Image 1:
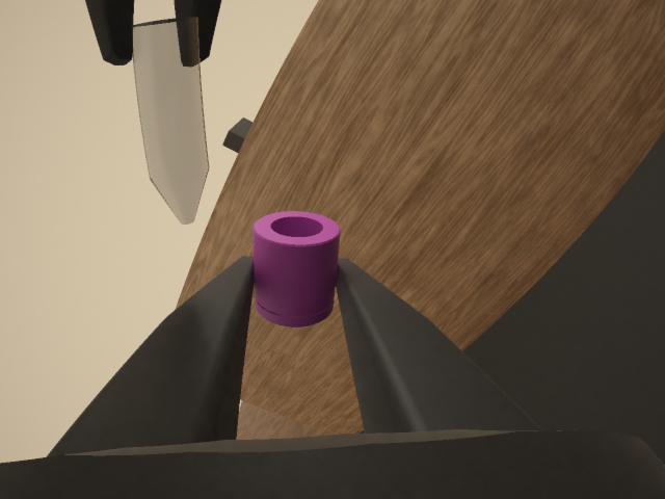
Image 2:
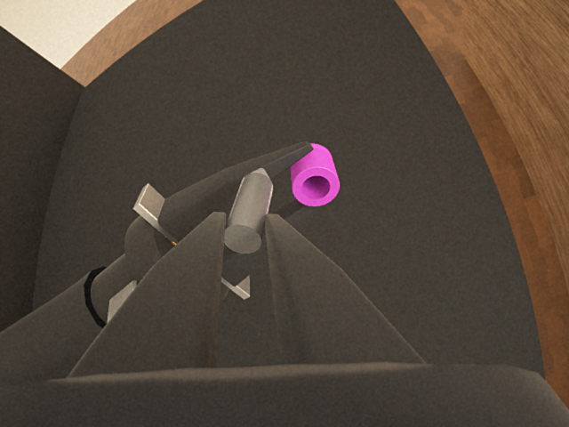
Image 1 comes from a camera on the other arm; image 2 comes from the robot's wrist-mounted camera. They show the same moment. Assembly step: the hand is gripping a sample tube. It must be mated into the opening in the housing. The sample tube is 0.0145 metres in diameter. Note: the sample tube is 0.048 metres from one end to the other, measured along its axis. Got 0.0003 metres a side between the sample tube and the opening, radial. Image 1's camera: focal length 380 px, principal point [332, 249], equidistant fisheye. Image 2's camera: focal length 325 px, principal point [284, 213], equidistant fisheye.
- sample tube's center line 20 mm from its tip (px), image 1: [175, 143]
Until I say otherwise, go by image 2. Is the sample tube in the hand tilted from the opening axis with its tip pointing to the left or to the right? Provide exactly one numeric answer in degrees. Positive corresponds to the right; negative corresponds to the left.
7
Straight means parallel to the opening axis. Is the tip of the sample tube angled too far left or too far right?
Too far right
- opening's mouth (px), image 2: [316, 187]
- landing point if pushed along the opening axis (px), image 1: [189, 246]
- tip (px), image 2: [261, 171]
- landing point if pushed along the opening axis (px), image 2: [261, 164]
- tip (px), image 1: [187, 221]
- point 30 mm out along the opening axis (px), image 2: [322, 225]
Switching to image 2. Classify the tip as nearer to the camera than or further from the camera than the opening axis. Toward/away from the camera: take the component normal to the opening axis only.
nearer
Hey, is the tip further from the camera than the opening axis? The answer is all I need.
no
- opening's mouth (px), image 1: [296, 226]
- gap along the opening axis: 6.8 mm
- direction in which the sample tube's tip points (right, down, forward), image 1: [-0.02, 0.84, 0.54]
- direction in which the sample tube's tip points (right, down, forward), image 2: [0.10, -0.62, 0.78]
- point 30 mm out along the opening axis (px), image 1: [302, 121]
